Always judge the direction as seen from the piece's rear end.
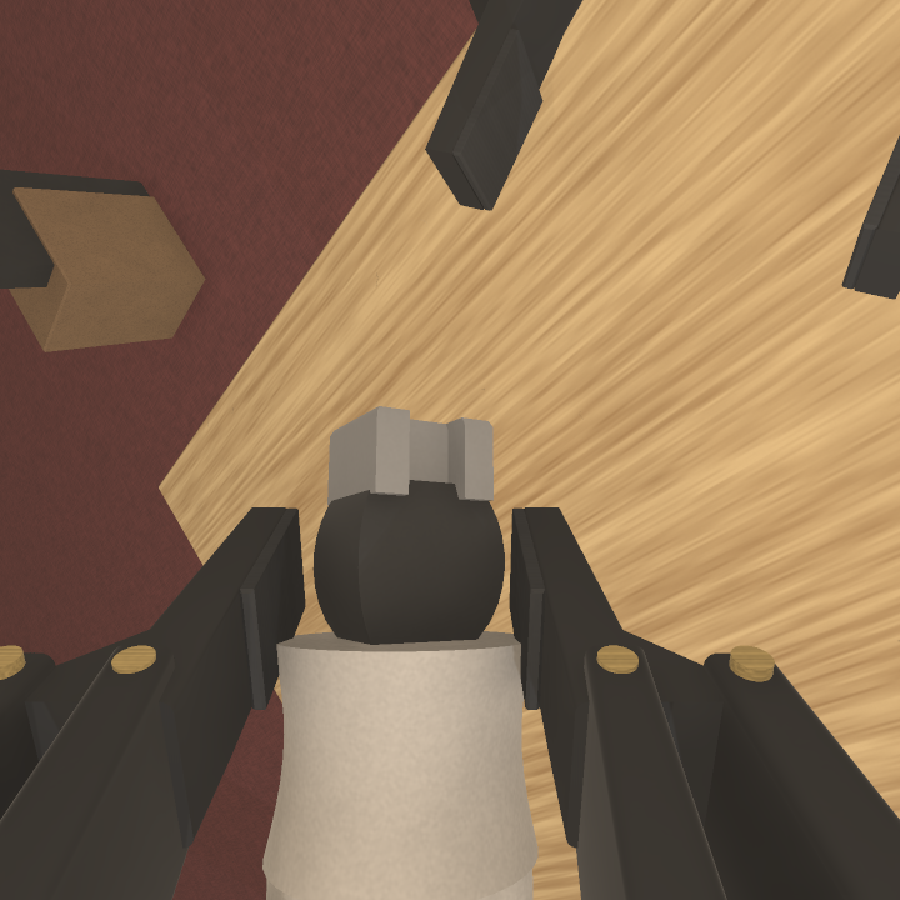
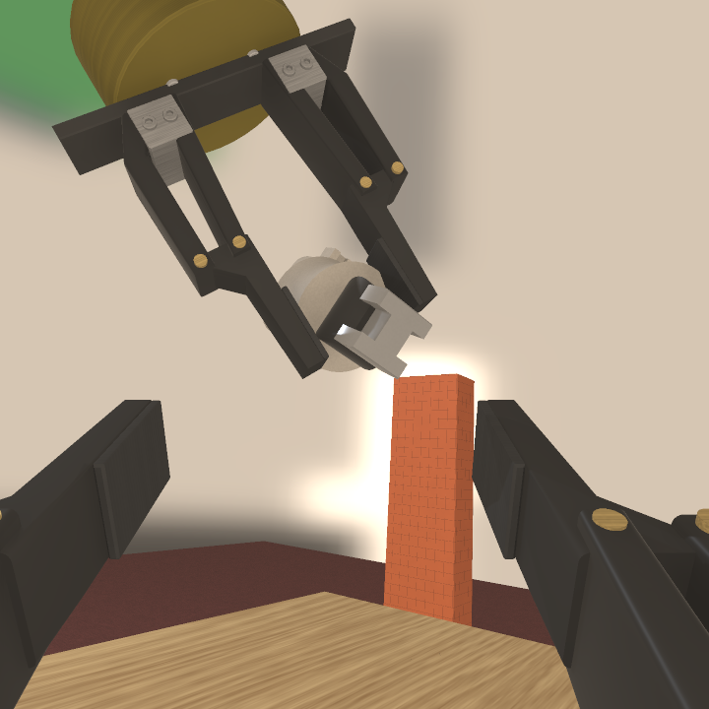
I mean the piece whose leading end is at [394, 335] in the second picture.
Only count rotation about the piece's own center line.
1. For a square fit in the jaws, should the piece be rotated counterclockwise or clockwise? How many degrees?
Counterclockwise, 30°
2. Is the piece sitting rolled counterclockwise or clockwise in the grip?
Clockwise
